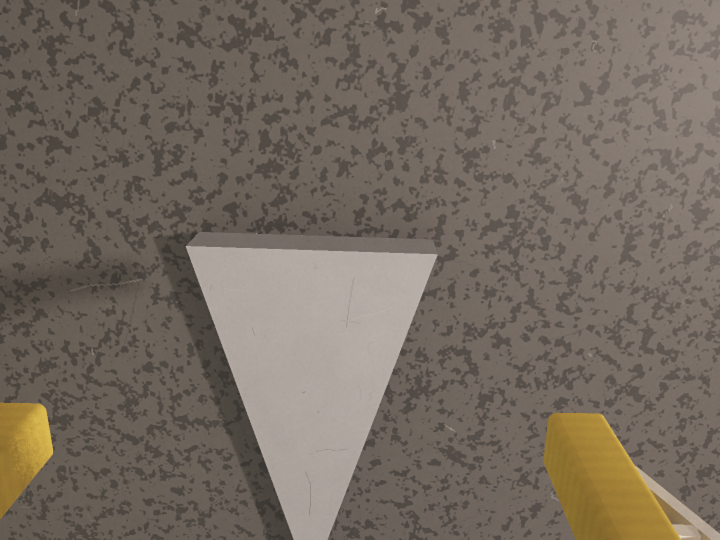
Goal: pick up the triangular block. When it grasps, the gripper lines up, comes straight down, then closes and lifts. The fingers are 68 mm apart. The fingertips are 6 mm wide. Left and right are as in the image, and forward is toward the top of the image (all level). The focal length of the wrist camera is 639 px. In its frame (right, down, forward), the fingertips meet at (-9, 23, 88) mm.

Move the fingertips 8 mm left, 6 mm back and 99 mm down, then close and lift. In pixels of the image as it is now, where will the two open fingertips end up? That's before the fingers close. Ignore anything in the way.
(189, 256) and (426, 259)

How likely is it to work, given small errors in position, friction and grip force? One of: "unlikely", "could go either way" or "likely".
could go either way

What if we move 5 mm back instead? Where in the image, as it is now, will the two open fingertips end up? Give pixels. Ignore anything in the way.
(56, 458) and (541, 468)
